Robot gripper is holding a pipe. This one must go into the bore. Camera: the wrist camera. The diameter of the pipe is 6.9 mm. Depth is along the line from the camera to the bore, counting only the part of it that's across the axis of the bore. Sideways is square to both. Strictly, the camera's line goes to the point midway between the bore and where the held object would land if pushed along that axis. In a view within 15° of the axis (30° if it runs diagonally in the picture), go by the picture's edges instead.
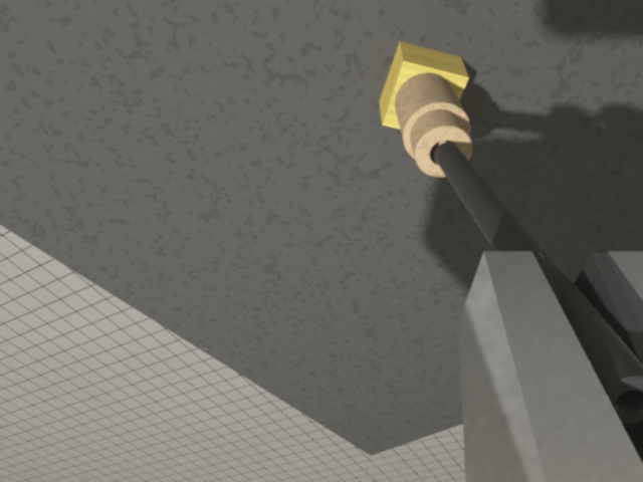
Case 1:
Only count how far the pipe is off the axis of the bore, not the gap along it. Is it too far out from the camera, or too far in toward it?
Too far in toward the camera, 0.7 mm.
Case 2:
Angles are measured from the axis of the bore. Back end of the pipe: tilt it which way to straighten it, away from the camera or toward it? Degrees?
Away from the camera, 10°
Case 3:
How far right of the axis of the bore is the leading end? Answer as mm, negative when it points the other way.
+0.7
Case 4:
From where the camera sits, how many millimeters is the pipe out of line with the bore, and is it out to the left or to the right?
0.7 mm, to the right
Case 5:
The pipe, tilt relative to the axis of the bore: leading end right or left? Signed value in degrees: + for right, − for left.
-5
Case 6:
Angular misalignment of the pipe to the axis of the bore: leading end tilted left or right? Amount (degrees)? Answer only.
left, 5 degrees
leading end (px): x=446, y=154
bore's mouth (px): x=443, y=153
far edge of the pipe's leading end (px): x=451, y=165
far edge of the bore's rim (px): x=448, y=164
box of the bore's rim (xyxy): [429, 140, 458, 165]
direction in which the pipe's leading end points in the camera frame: [0.00, -0.44, 0.90]
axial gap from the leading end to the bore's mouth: 2.5 mm
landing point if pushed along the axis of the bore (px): x=445, y=150
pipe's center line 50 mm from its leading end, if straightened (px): x=491, y=267
